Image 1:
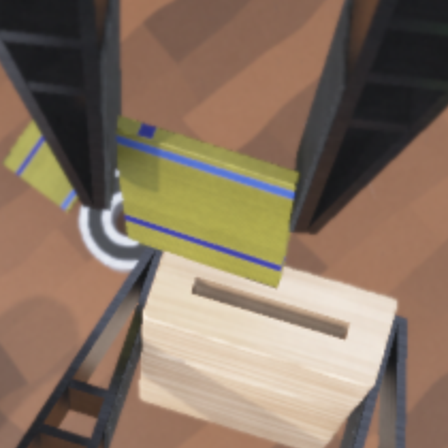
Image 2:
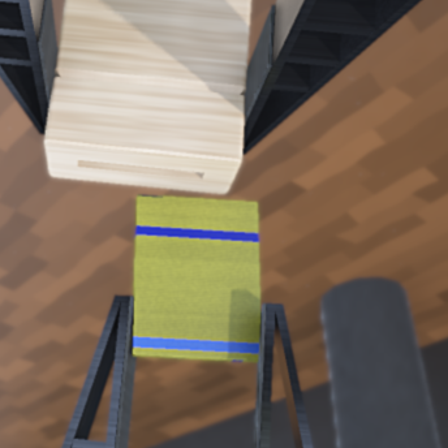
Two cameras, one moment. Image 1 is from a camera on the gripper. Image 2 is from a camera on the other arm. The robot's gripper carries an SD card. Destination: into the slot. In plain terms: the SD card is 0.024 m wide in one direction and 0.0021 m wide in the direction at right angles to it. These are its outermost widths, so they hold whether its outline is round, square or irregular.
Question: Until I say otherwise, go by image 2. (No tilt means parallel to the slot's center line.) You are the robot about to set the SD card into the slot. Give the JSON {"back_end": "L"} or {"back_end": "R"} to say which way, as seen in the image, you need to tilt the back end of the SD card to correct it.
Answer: {"back_end": "L"}
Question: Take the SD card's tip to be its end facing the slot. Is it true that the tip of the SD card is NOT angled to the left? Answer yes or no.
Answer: no
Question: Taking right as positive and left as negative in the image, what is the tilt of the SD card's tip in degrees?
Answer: -4°
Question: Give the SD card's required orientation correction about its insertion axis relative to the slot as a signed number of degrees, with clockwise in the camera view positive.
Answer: -4°
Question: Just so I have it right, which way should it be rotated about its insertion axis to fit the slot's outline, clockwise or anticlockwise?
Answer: Anticlockwise
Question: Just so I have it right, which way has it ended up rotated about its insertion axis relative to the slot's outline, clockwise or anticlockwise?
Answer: Clockwise
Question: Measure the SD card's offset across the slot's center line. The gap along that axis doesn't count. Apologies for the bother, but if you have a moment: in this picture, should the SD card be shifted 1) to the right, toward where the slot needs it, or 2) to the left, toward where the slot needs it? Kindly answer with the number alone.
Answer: 2
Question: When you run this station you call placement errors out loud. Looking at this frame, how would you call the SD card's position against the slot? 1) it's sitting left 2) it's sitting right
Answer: 2
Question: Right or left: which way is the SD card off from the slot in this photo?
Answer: It's off to the right.
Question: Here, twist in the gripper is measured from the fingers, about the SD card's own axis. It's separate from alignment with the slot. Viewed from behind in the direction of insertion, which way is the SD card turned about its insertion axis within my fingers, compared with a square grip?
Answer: Clockwise
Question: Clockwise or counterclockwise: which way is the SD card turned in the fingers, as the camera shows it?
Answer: clockwise
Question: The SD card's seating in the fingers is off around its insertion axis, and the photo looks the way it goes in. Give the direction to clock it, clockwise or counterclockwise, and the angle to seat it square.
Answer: counterclockwise, 14°
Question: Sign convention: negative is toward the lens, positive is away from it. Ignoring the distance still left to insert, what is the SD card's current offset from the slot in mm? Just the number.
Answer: 3.9
